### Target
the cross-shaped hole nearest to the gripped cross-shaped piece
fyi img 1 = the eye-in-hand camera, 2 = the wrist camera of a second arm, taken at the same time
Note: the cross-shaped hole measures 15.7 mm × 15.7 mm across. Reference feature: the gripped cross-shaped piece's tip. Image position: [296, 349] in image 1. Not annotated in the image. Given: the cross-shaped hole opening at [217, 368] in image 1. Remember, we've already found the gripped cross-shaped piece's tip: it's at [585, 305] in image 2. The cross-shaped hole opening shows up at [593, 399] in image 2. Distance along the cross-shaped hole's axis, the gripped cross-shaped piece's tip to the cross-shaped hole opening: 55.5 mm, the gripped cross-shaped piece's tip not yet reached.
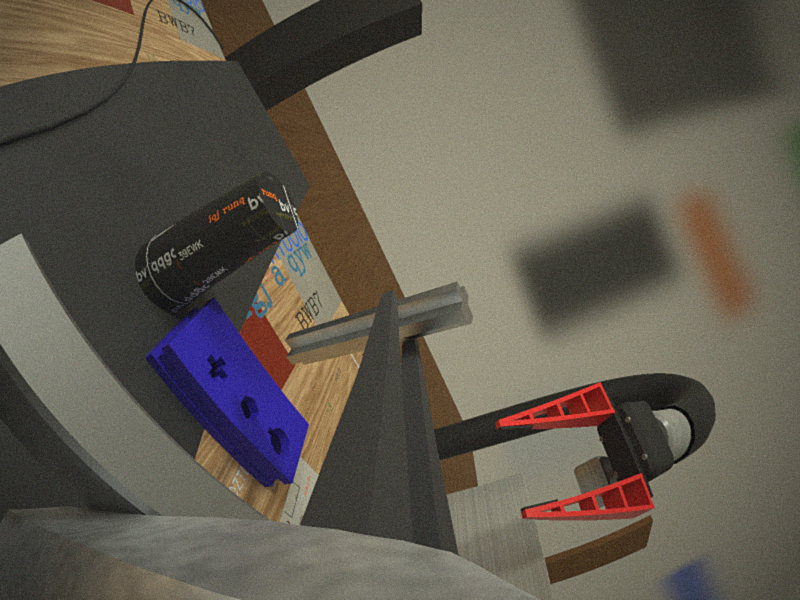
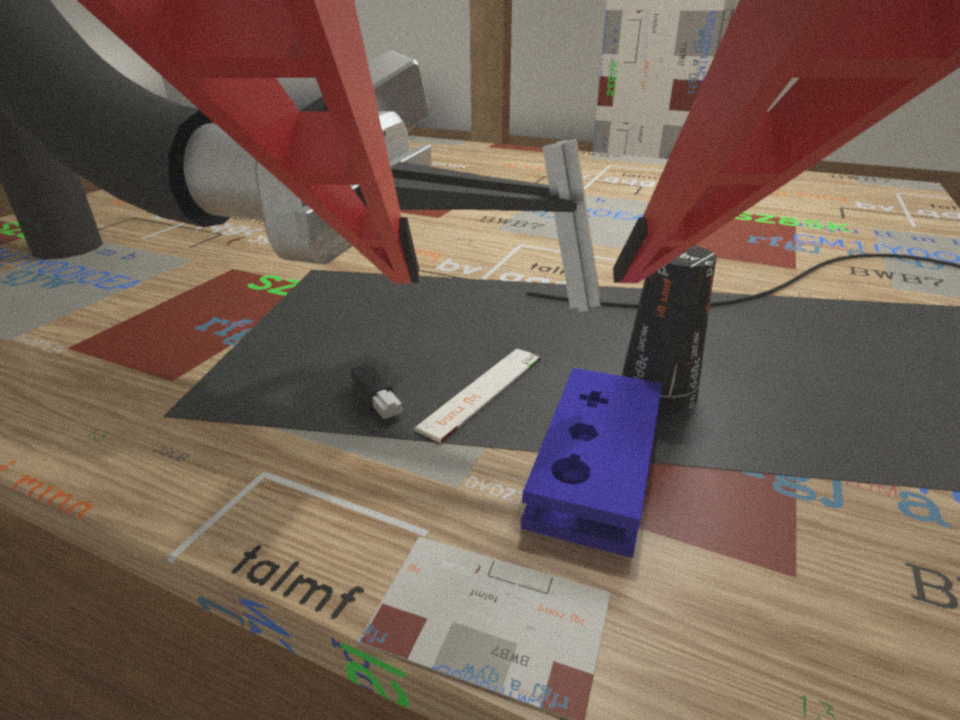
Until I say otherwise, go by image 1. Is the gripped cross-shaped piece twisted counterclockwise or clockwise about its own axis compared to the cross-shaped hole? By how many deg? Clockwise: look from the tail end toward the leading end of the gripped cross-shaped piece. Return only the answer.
2.0° counterclockwise
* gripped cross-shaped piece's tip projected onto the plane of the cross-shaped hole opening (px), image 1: [212, 381]
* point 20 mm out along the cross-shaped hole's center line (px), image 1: [243, 357]
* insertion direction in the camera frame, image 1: [-0.91, 0.36, 0.20]
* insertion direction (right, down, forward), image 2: [0.00, 0.85, 0.52]
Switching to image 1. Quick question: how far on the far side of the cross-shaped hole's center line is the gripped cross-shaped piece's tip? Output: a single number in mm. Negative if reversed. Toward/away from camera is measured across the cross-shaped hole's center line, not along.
-7.3
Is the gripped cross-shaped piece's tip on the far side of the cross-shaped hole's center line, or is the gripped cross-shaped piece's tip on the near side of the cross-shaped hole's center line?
near side
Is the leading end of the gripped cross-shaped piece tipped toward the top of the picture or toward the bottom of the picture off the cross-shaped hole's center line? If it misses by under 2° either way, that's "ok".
up
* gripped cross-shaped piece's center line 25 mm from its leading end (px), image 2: [577, 256]
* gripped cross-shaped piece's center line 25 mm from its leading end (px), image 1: [340, 337]
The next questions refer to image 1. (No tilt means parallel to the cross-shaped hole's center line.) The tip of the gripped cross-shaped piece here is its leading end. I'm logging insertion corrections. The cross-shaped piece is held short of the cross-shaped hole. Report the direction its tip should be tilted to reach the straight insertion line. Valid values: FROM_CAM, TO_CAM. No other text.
TO_CAM
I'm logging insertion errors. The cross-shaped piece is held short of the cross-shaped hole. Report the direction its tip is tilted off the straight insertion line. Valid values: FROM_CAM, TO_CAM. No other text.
FROM_CAM
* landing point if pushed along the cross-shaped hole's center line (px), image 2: [576, 397]
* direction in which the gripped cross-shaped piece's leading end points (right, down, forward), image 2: [0.22, 0.88, 0.41]
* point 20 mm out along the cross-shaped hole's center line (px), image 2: [597, 367]
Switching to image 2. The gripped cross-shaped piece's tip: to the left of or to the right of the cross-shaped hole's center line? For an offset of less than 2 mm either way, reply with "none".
left
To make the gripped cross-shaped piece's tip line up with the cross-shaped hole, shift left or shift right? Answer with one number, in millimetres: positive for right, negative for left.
9.2
